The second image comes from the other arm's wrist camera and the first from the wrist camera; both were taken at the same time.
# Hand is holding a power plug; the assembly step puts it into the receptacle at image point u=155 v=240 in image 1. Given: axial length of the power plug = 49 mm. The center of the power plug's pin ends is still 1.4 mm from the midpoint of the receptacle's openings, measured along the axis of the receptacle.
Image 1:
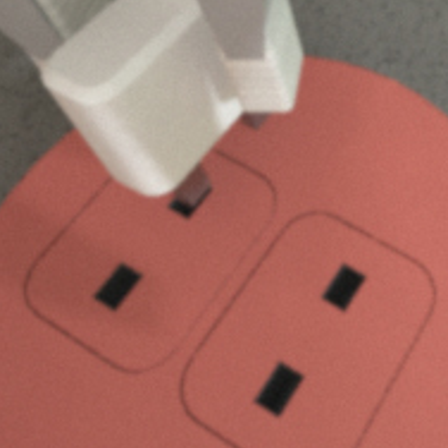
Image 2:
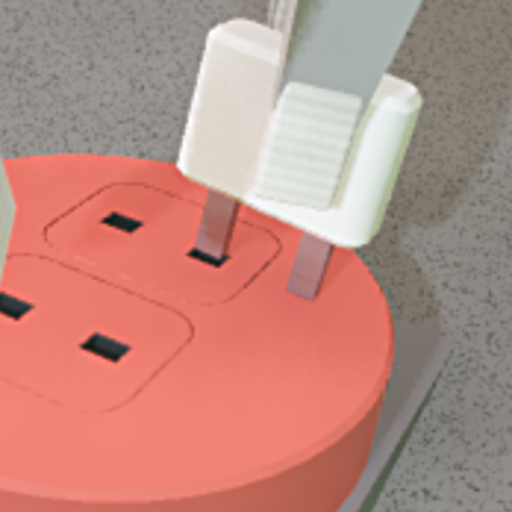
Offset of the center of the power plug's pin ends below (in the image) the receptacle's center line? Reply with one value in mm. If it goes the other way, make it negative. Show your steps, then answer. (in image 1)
Tip at [228, 154], receptacle at [155, 240]
Gap along the axis ≈ 1.4 mm
Pushed straight in, it lands at [230, 157]
Its miss has a component of 86.1 px up in the image
Scale that way ≈ 4.4 px/mm
Offset = 86.1 / 4.4 = 19.6 mm
Answer: -19.6

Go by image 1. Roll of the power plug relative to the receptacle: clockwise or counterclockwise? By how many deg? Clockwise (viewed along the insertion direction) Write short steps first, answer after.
Across its tip, its midline runs from [186, 204] to [267, 108]
Matched to the receptacle, that would run from [185, 204] to [268, 109]
So it's rolled about 1° counterclockwise
Answer: counterclockwise, 1°

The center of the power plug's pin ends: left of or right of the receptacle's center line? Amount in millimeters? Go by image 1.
right, 12.1 mm

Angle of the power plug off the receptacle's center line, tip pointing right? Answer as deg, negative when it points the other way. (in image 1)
2

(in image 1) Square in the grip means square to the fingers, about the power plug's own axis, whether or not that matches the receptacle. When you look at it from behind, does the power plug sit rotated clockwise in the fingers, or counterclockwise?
clockwise

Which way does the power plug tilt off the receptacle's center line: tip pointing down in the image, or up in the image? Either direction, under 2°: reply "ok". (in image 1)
down

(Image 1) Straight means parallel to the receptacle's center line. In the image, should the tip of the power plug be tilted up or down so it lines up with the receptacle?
up

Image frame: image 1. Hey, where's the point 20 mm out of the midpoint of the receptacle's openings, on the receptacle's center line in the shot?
[120, 203]

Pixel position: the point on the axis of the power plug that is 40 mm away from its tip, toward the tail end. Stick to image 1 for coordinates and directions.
[171, 35]

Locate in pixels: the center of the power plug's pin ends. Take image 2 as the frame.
[255, 272]

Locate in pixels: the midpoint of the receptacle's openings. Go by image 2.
[164, 238]

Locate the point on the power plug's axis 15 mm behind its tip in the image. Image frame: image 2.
[273, 211]

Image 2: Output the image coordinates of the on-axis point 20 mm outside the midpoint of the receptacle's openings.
[173, 158]

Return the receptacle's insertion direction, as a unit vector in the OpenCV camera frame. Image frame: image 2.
[-0.15, 0.86, 0.49]

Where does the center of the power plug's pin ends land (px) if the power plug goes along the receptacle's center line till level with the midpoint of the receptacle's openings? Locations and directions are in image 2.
[254, 277]
